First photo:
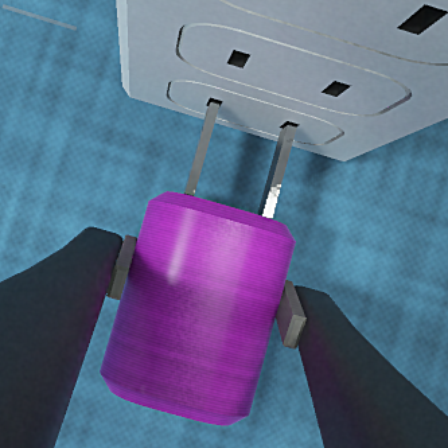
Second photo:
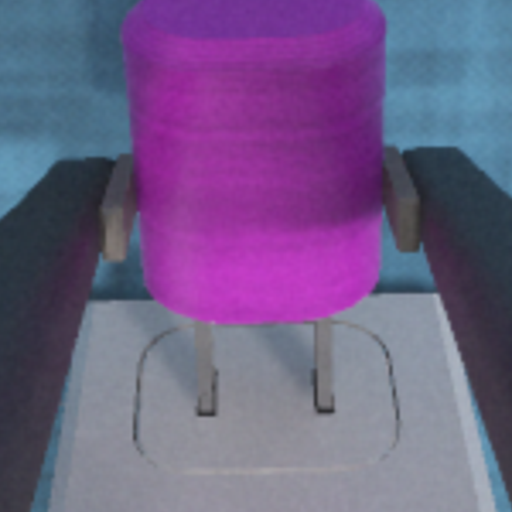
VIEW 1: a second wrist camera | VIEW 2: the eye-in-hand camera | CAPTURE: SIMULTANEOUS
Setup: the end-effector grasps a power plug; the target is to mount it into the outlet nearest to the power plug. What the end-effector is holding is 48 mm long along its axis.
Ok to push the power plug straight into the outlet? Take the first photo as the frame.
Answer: Yes. It's lined up and straight, so guide it straight in.
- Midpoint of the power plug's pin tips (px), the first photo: [251, 116]
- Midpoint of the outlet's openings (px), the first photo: [251, 114]
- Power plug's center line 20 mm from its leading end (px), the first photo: [218, 235]
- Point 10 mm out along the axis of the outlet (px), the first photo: [234, 174]
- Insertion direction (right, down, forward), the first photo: [0.28, -0.96, 0.09]
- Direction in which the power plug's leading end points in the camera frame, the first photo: [0.27, -0.96, 0.08]
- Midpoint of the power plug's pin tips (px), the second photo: [265, 390]
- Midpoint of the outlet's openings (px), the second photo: [265, 391]
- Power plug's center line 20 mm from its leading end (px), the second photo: [260, 244]
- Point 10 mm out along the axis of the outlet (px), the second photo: [263, 321]
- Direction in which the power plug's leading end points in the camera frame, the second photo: [0.03, 0.87, 0.48]
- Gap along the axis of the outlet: 0.2 mm
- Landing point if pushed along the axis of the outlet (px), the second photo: [265, 392]
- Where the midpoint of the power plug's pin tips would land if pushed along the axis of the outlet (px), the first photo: [251, 114]

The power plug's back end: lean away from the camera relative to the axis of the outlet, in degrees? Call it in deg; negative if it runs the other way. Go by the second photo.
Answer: +0.2
